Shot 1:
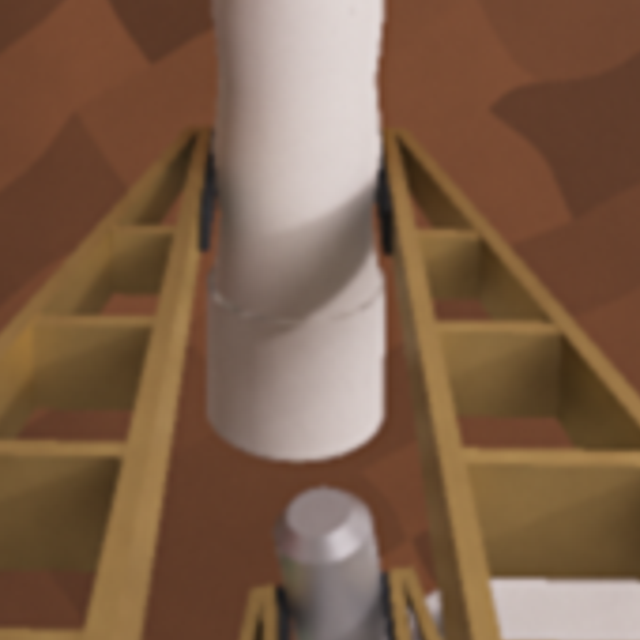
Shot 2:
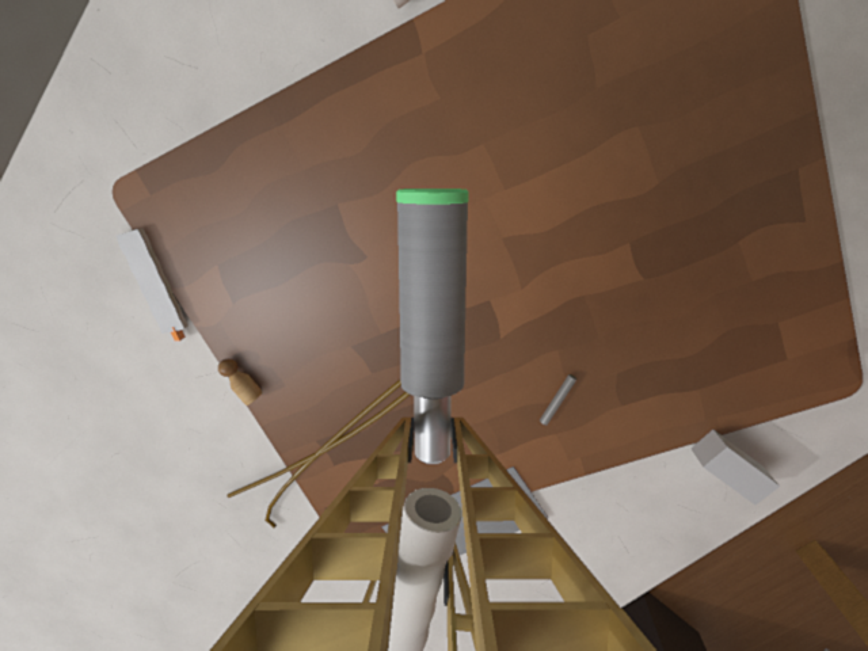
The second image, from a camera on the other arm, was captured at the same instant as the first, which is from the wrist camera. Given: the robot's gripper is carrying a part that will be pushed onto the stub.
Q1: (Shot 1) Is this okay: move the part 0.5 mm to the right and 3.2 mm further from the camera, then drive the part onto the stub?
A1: Not yet. Tilt the part's tail end 10° to the left and 6° nearer to the camera, pivoting on its leading end. Then make that move, and guide it straight on.
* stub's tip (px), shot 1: [319, 512]
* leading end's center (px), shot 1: [294, 410]
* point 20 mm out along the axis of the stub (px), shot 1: [290, 364]
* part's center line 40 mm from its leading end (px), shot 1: [297, 53]
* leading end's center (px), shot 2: [433, 508]
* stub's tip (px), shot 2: [432, 457]
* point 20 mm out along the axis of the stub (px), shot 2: [432, 511]
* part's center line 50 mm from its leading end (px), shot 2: [409, 612]
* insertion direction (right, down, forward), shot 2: [0.00, -0.96, -0.29]
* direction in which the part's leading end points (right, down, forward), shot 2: [0.17, -0.90, -0.41]
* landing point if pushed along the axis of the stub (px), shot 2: [433, 463]
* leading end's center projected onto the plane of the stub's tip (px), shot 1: [318, 533]
